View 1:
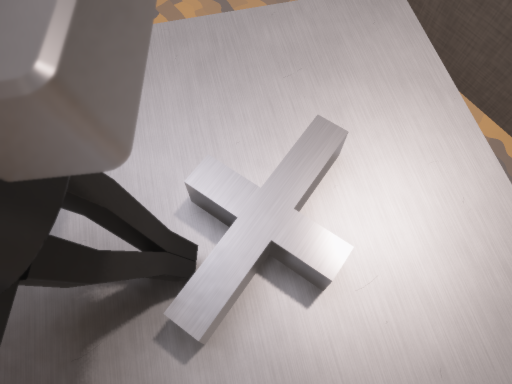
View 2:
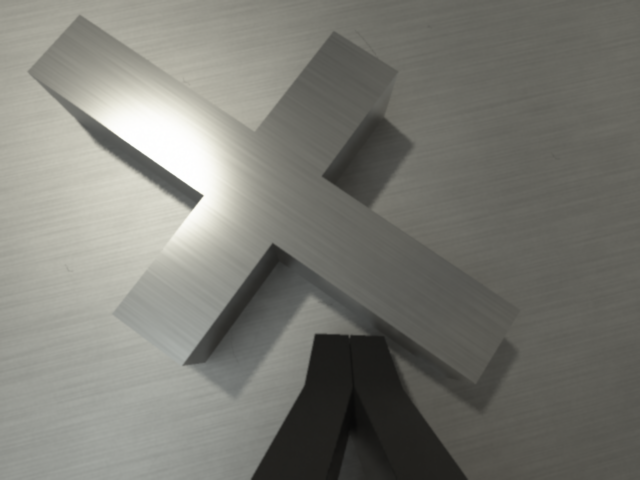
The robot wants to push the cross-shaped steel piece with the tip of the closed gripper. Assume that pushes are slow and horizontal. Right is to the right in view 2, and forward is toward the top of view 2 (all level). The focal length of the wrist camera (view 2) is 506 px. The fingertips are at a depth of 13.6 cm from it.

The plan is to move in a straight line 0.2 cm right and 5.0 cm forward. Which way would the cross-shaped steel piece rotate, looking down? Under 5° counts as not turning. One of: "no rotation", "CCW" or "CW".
CCW

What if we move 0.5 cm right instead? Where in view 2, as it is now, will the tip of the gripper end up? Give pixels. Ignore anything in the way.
[365, 357]
